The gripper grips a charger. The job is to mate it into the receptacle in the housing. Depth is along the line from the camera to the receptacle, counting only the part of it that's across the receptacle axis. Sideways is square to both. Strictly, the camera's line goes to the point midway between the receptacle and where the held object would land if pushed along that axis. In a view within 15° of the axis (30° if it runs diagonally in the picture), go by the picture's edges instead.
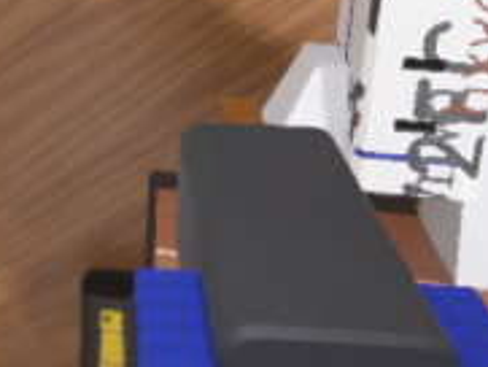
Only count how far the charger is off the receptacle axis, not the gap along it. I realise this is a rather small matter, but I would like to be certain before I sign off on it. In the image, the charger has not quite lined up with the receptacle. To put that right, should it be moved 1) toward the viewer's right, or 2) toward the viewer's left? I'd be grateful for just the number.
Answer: 1

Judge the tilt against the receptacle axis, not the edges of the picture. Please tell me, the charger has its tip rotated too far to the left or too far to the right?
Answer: Too far to the left.

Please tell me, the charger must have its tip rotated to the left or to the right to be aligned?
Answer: To the right.

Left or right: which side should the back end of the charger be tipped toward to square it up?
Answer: Left
